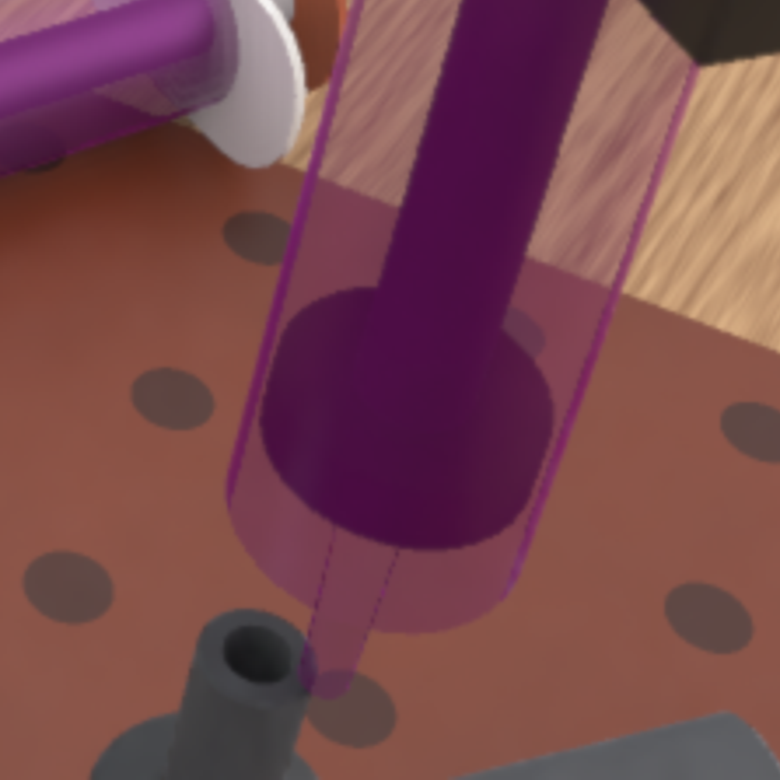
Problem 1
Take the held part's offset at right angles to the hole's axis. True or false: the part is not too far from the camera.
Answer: True
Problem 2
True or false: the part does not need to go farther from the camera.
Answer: False
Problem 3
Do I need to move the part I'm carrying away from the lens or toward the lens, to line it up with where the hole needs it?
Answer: I need to move it away from the lens.
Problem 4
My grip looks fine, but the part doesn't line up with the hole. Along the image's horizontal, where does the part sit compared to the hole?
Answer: To the right of it.
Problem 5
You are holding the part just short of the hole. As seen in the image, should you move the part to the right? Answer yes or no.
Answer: No
